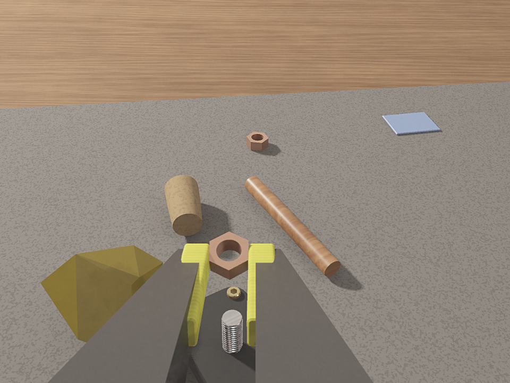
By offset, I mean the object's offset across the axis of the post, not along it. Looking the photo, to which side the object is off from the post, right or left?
Left
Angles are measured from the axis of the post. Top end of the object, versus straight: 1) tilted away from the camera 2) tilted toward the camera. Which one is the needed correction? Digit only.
1
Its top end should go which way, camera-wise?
Away from the camera.
